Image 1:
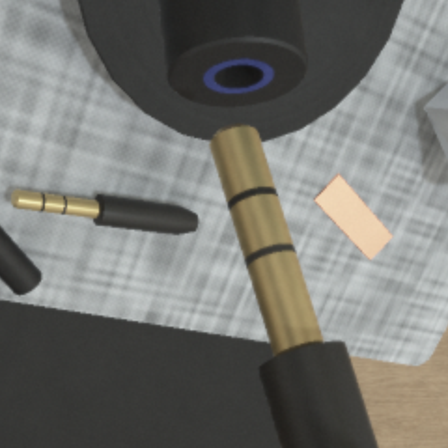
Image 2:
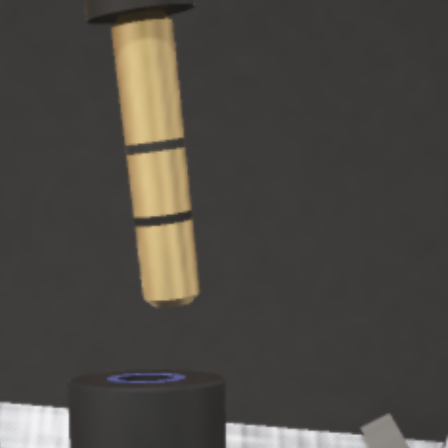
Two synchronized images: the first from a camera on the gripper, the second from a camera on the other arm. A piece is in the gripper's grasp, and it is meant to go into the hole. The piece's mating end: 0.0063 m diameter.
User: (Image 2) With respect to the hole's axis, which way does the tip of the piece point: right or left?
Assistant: right

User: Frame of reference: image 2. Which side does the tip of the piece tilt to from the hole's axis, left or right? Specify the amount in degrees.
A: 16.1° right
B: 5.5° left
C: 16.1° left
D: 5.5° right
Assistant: D

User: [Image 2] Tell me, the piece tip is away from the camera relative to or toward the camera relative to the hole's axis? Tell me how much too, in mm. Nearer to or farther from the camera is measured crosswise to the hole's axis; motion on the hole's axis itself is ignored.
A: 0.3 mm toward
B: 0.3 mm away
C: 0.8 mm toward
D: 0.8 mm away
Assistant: C

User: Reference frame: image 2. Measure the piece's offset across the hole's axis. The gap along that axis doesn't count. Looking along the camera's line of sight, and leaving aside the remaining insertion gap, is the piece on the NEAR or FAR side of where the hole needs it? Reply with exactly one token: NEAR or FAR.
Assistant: NEAR

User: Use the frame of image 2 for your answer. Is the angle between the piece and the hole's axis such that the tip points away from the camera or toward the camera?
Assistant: away

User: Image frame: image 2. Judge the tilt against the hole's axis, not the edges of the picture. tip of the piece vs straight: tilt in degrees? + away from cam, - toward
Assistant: +8.3°
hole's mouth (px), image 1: [238, 76]
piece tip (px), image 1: [231, 132]
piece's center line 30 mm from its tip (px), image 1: [301, 357]
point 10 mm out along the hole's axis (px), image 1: [248, 150]
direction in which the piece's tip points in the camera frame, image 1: [-0.30, -0.95, 0.12]
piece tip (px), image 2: [172, 303]
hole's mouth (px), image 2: [146, 378]
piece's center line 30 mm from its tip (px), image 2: [140, 14]
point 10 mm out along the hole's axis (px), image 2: [144, 290]
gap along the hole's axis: 8.5 mm
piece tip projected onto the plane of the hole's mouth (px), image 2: [173, 378]
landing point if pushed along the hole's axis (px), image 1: [223, 68]
